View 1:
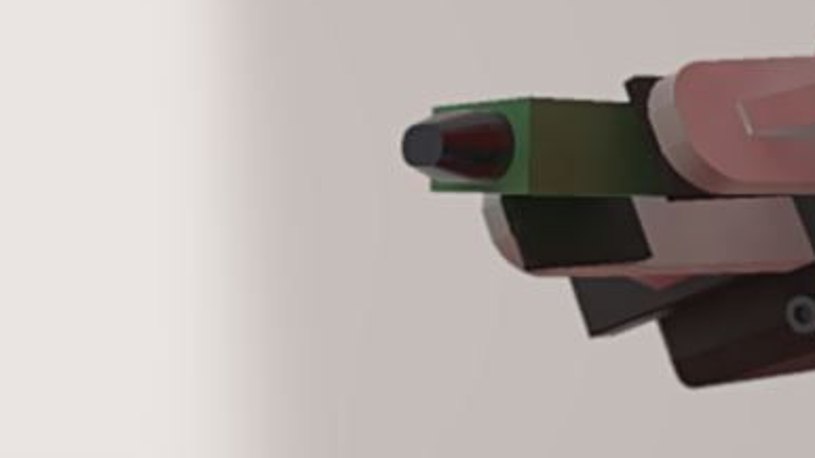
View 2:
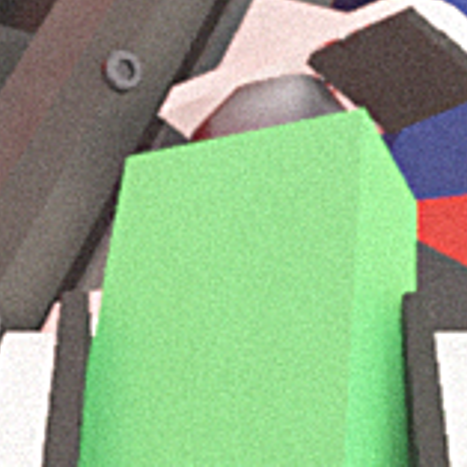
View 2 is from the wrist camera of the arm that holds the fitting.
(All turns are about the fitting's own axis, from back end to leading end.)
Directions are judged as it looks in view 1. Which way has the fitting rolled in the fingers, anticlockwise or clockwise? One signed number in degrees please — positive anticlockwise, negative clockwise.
-23
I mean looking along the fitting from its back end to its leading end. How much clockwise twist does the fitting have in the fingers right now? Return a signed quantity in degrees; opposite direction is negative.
-23
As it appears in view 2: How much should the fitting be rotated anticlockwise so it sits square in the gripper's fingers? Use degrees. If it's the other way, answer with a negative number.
-23
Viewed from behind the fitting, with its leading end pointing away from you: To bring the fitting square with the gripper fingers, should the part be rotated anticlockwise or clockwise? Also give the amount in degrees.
23° clockwise
